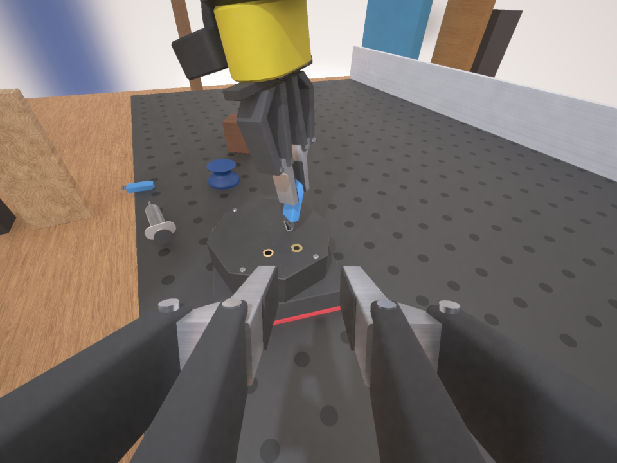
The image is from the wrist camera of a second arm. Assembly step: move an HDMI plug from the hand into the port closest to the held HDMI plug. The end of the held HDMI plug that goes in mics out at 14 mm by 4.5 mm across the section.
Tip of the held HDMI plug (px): (289, 224)
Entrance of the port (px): (288, 225)
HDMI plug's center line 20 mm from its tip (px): (292, 208)
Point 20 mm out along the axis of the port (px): (288, 210)
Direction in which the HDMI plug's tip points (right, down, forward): [-0.18, 0.77, 0.61]
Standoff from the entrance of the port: 8.2 mm
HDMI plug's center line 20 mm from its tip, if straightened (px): (289, 208)
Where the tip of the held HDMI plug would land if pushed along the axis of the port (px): (289, 230)
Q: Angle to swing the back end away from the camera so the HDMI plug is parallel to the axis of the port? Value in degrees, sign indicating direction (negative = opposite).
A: -2
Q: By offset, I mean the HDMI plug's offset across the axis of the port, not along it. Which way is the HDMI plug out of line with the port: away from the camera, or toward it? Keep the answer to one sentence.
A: It is out of line toward the camera.
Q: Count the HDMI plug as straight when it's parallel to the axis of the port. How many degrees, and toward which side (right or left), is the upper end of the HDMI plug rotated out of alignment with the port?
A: 8° to the right
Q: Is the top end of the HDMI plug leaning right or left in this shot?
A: Right.
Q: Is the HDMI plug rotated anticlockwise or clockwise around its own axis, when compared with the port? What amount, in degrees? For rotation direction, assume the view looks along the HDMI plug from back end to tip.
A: Hard to tell from this view: somewhere between 12° anticlockwise and 41° anticlockwise. I'd look again from closer, or from another side.
